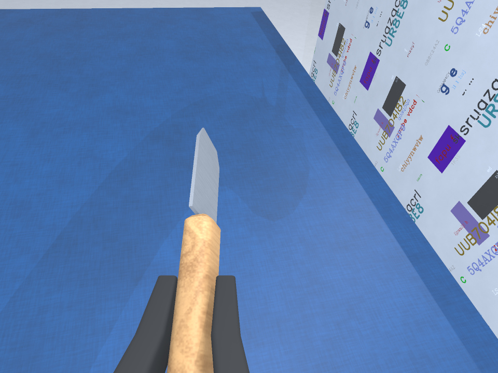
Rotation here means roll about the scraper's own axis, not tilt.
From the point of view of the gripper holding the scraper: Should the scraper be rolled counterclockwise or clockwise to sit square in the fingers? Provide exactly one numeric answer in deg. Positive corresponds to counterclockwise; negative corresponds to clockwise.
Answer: -16
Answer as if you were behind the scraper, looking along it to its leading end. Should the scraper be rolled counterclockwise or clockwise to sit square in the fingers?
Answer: clockwise
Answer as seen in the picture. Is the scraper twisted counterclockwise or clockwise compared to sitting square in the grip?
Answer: counterclockwise
